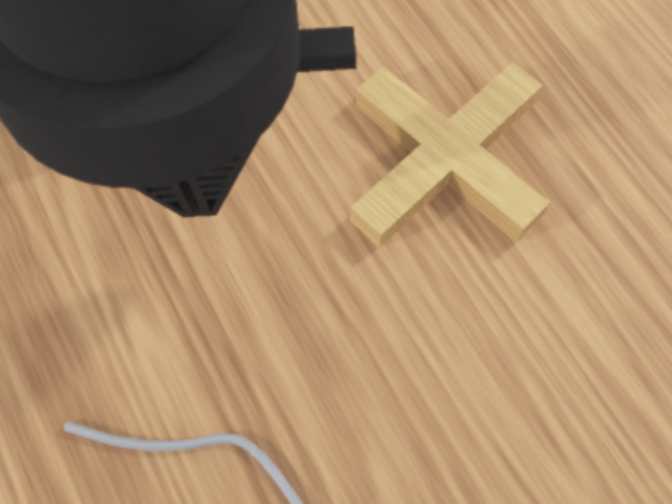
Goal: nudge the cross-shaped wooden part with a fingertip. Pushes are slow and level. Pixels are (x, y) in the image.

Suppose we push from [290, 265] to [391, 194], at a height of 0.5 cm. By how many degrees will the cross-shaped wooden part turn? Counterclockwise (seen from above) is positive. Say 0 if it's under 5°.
0
